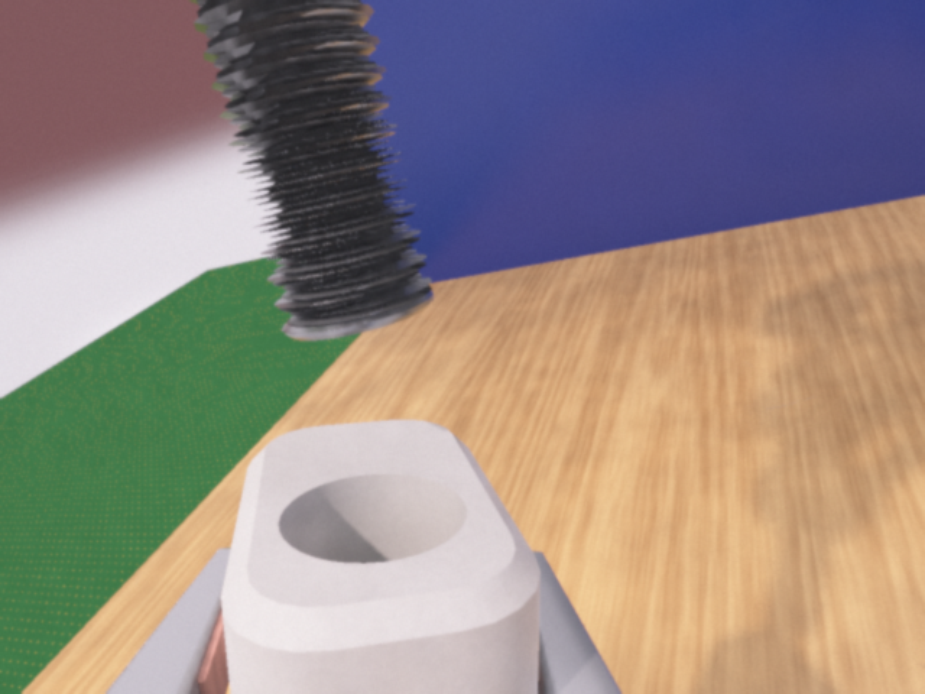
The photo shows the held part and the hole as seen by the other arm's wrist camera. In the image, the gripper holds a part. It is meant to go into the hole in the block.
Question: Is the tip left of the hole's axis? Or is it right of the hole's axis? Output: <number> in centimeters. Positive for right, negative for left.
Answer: -0.05

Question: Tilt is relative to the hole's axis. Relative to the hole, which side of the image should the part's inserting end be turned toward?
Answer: Left

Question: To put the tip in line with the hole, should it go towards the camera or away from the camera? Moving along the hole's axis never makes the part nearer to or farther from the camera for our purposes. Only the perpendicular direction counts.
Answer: towards
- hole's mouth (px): (374, 512)
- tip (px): (361, 317)
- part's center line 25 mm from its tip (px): (295, 56)
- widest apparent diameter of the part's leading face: 144 px
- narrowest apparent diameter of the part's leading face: 27 px
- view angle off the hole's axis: 63°
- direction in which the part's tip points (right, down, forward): [0.20, 0.94, 0.26]
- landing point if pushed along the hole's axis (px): (367, 466)
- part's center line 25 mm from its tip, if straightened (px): (350, 52)
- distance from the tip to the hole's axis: 1.06 cm
